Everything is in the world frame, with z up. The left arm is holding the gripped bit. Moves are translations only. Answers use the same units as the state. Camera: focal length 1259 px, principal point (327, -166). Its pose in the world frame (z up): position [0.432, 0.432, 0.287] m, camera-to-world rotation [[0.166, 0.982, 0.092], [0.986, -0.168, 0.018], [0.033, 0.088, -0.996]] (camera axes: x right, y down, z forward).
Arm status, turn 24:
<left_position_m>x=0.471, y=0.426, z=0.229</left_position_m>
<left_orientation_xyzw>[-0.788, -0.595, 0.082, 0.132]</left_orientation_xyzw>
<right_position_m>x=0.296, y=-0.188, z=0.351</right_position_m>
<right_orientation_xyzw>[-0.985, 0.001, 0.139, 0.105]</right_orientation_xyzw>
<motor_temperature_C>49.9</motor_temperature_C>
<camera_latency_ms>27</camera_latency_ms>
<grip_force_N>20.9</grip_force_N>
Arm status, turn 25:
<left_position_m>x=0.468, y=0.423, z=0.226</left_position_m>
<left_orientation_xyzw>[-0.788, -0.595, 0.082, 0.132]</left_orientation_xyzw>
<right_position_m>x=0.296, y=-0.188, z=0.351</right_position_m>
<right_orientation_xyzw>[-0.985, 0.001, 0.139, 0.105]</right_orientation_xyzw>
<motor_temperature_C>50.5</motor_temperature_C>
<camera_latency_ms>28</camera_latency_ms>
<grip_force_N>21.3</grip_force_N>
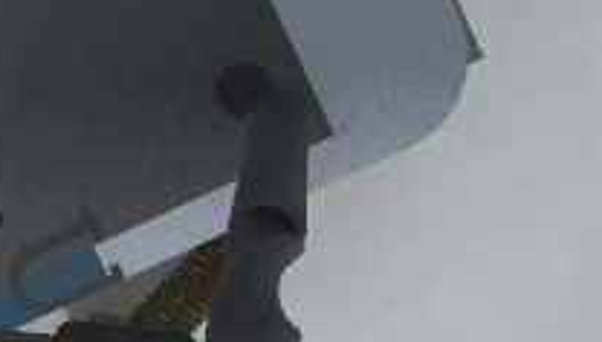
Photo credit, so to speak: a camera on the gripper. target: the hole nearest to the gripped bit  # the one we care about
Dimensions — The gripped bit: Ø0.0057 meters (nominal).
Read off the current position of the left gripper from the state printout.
x=0.468, y=0.423, z=0.226
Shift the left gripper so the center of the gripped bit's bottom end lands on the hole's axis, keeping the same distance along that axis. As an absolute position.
x=0.465, y=0.420, z=0.226
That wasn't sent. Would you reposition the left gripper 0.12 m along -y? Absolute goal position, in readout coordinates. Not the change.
x=0.468, y=0.303, z=0.226
